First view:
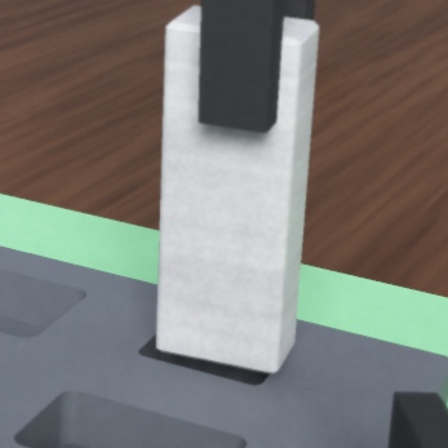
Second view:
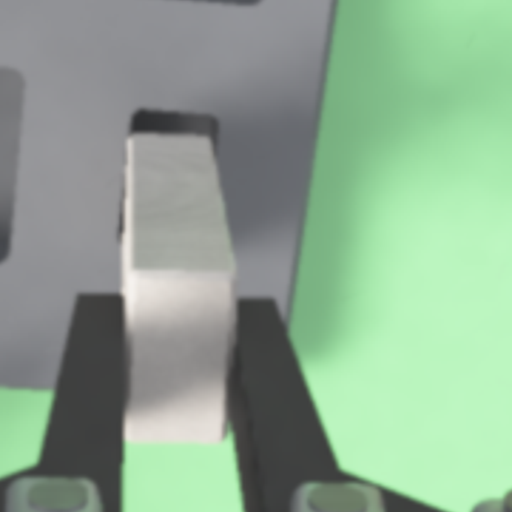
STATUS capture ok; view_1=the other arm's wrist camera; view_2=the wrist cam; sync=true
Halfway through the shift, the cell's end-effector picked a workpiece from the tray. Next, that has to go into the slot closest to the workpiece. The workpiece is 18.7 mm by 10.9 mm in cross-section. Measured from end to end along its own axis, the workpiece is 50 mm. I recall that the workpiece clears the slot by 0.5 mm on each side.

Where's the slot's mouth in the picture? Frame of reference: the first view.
[211, 354]
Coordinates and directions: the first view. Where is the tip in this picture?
[225, 348]
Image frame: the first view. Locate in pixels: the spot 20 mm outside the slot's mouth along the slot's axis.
[223, 230]
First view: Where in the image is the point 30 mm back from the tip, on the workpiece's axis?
[235, 159]
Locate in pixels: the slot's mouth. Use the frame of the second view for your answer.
[168, 181]
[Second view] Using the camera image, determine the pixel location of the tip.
[166, 200]
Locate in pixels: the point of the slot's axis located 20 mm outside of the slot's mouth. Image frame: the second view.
[180, 237]
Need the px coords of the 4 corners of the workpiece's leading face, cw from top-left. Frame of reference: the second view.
[133, 137], [205, 139], [198, 262], [128, 260]
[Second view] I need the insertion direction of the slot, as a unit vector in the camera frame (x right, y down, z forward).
[-0.11, -0.29, 0.95]
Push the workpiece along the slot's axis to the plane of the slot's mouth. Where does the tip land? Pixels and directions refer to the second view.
[165, 196]
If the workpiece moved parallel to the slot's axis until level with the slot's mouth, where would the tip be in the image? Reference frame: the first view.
[224, 357]
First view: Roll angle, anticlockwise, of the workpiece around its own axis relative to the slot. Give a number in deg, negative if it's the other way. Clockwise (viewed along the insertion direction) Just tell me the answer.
3.6
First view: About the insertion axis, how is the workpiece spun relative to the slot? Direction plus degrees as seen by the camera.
CCW 3.6°
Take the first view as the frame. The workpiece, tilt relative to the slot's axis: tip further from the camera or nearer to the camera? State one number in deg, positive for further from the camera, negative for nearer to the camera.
2.2
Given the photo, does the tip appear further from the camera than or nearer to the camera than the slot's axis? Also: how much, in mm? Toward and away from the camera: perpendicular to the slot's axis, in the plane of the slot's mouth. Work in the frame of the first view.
nearer, 1 mm
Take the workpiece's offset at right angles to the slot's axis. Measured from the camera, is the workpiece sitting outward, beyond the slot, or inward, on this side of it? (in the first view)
Inward
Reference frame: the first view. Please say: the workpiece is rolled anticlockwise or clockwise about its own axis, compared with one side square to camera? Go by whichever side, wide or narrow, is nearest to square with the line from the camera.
clockwise
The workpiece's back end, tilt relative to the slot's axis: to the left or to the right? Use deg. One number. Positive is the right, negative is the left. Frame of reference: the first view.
-2.2
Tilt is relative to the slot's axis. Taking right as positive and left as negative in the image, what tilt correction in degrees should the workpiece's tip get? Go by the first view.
-2.2°
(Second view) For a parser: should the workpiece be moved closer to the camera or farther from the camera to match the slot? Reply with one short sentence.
It should be moved closer to the camera.
